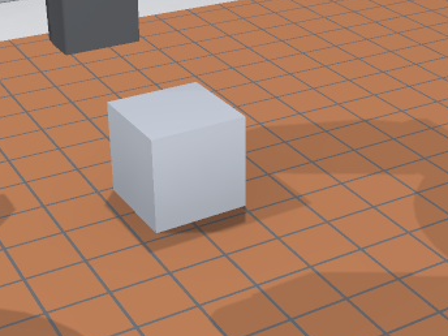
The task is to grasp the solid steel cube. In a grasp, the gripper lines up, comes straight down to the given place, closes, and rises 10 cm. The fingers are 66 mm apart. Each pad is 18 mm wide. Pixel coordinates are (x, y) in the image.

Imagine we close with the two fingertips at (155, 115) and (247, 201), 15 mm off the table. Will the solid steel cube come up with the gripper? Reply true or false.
true
